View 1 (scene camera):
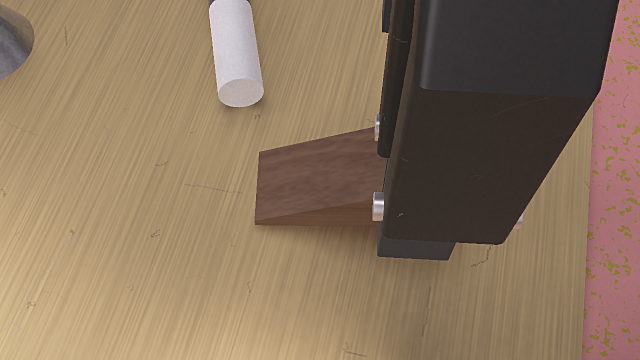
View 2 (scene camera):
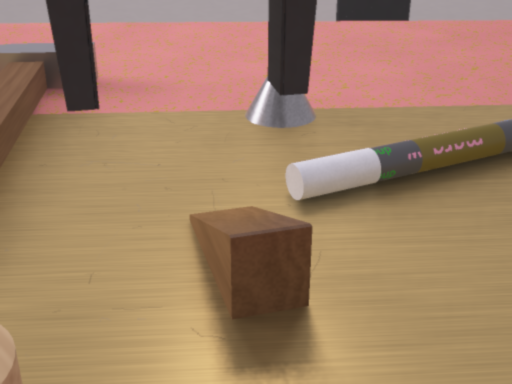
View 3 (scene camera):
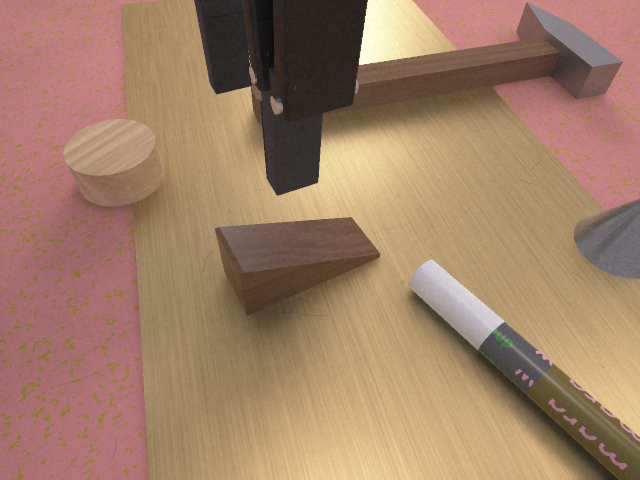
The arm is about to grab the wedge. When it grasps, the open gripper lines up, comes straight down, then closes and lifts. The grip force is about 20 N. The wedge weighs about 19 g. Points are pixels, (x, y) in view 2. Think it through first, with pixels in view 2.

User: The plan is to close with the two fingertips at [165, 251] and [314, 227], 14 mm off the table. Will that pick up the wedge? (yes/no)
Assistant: Way in: clear.
The fingers overlap it by 10 mm from their tips.
Width at the pads: 26 mm
Once gripped, the pads press on it head-on.
Weight: about 19 g
Center of mass: [250, 247], 0 mm horizontally from the middle of where it's gripped
The pads can hold that.
Answer: yes
